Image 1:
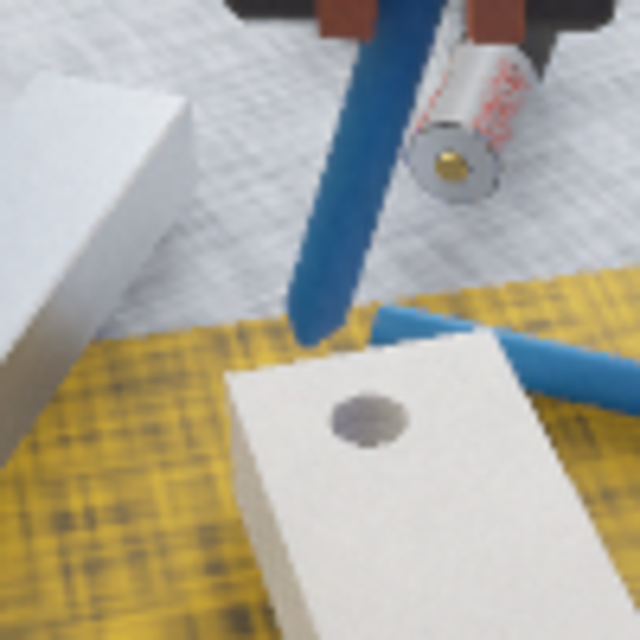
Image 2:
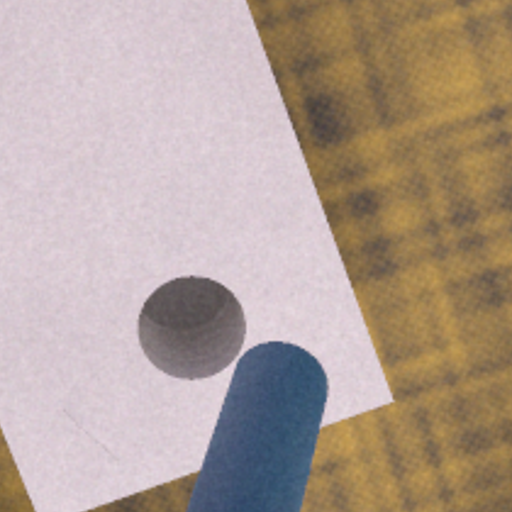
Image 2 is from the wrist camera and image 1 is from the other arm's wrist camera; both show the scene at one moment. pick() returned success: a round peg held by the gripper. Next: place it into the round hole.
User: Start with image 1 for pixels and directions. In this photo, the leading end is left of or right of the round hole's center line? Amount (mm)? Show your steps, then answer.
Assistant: Leading end at (305, 344), round hole at (369, 420)
Gap along the axis ≈ 12.2 mm
Pushed straight in, it lands at (309, 428)
Its miss has a component of 60.1 px left
Scale that way ≈ 8.74 px/mm
Offset = 60.1 / 8.74 = 6.9 mm
So: left, 6.9 mm
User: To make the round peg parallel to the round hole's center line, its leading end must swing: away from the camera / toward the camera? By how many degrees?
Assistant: away, 10 deg
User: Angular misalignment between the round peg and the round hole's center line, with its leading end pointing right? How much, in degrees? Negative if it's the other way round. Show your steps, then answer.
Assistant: Leading end at (305, 344)
30 mm back along its center line: (380, 97)
If it were straight, that would be at (295, 110)
The difference has a component of 85.9 px right
At about 9.89 px/mm, that's 85.9 / 9.89 = 8.7 mm
Its tail end leans asin(8.7 / 30) = 17° that way, so its leading end points left
So: -17
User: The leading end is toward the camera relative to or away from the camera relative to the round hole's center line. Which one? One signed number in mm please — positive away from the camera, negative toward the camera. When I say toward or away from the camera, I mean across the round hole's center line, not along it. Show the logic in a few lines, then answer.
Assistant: Image 1: leading end at (305, 344), round hole at (369, 420)
Image 2: leading end at (289, 354), round hole at (191, 328)
Let g be the gap along the axis, d the offset away from image 1's camera, and s the offset to the right in image 1
s ≈ -6.9 mm
In image 1 it looks 8.4 mm out along the axis: 0.76 g + 0.65 d + 0.01 s = 8.4
In image 2 it looks 3.6 mm out along the axis: 0.32 g + 0.94 d - 0.1 s = 3.6
Solving: g = 12.0 mm, d = -1.0 mm
So: -1.0
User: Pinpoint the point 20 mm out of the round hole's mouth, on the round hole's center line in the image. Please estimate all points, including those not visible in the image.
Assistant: (366, 280)
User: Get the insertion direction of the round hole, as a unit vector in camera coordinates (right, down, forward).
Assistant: [-0.04, 0.73, 0.69]
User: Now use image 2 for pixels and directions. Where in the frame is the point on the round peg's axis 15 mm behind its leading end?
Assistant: (257, 462)
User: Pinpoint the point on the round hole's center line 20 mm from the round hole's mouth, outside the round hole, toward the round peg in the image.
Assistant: (211, 414)
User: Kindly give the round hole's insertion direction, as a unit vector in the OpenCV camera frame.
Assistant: [0.02, -0.18, 0.98]
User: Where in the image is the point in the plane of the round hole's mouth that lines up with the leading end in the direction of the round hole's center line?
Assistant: (270, 306)
